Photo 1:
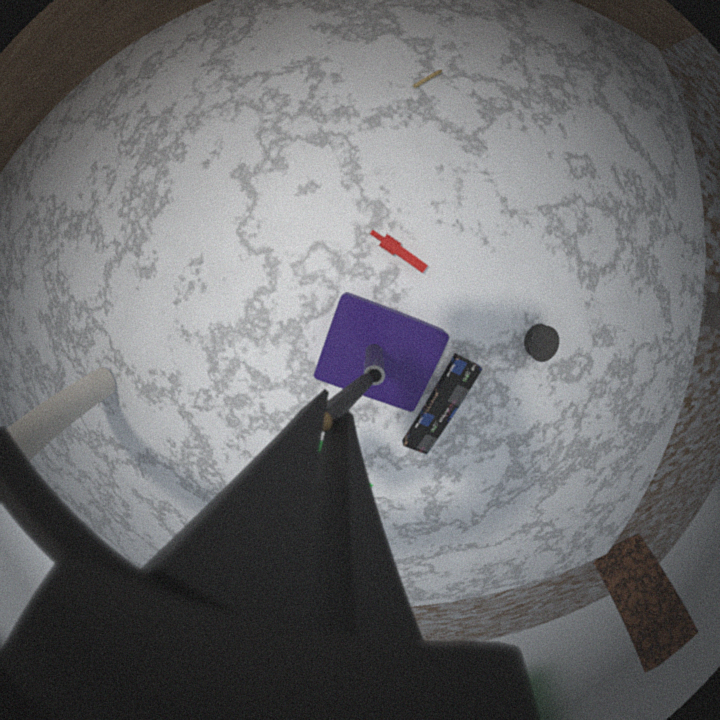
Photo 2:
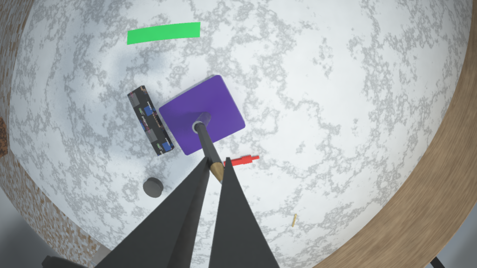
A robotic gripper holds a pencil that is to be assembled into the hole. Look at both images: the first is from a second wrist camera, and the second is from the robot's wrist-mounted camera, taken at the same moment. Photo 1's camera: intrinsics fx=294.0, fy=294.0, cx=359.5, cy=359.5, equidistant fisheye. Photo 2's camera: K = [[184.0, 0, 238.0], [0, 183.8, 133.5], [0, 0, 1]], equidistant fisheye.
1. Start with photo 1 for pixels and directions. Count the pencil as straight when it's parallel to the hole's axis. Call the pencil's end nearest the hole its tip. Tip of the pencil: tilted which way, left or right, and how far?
10° to the right

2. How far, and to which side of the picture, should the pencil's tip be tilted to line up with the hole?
10° to the left

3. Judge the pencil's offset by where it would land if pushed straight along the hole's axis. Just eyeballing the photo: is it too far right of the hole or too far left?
It's too far left.

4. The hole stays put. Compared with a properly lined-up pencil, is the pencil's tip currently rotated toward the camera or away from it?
The tip is rotated 13° away from the camera.

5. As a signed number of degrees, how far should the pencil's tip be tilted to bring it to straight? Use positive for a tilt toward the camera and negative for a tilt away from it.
+13°

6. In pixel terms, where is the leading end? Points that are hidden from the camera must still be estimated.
[366, 380]

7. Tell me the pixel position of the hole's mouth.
[374, 375]

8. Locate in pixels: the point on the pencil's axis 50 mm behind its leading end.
[349, 396]

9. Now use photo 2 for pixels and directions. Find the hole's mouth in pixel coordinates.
[198, 127]

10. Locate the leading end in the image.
[200, 126]

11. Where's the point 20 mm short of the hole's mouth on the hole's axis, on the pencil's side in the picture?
[195, 132]

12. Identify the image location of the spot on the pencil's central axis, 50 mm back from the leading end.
[206, 143]

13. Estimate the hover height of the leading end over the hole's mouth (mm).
9 mm

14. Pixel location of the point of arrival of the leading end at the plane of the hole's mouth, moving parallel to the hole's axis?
[201, 124]

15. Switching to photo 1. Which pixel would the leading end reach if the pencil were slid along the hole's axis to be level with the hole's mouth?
[366, 375]

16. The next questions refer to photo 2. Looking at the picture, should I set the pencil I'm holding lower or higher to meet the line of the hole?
lower

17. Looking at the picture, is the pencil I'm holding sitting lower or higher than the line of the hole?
higher

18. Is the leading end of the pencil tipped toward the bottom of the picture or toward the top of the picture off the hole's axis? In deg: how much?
Up, 1 degree
